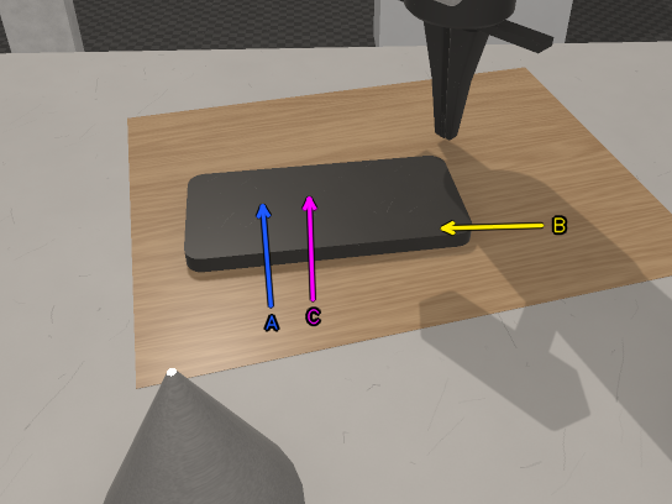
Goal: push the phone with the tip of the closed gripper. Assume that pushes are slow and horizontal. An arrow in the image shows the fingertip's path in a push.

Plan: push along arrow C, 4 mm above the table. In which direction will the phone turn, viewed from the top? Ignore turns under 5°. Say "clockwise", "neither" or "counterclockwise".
clockwise

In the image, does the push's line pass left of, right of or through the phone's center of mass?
Left of it

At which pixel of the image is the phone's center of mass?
(325, 208)

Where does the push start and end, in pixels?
From (312, 299) to (309, 198)
